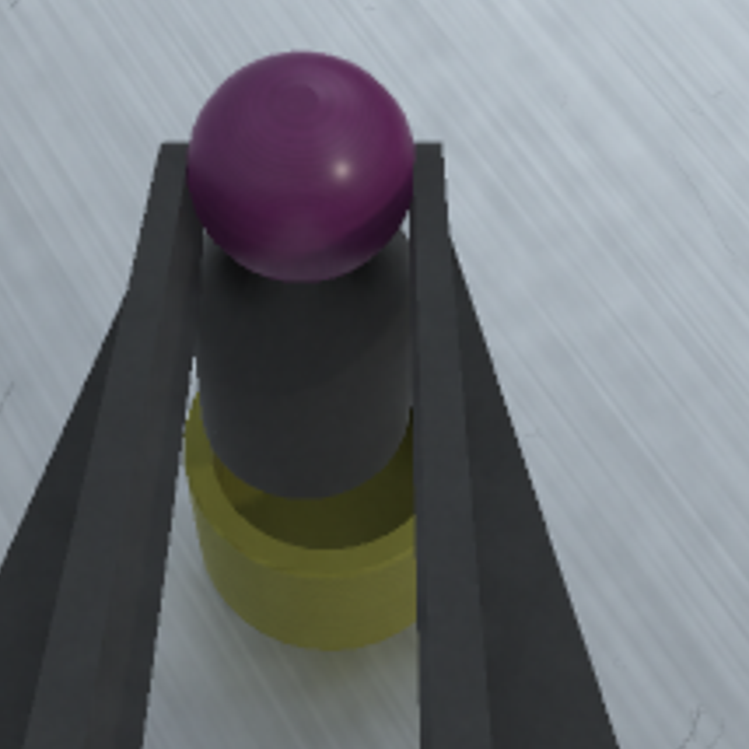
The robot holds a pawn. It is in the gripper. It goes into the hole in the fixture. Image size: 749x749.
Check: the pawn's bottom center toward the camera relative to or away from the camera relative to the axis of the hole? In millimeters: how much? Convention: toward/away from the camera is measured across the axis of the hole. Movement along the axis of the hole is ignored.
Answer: toward, 1.7 mm
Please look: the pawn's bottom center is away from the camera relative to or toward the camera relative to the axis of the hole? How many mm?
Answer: toward, 1.7 mm
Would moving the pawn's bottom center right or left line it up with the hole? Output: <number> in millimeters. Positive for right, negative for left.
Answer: 2.1
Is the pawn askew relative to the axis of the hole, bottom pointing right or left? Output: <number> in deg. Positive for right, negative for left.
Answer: -1
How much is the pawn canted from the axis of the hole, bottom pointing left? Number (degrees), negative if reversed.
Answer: 1
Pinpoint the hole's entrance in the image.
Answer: (328, 438)
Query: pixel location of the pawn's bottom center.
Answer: (306, 404)
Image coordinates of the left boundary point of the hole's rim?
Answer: (210, 445)
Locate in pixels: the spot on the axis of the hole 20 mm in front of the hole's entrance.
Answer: (324, 348)
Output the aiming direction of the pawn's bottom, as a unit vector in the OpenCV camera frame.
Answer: [-0.03, 0.56, 0.83]
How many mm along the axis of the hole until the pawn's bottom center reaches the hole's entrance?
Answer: 11.7 mm
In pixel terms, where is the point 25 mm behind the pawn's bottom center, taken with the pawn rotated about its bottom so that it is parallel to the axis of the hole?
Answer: (297, 277)
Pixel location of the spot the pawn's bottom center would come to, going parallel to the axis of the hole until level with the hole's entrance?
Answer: (309, 454)
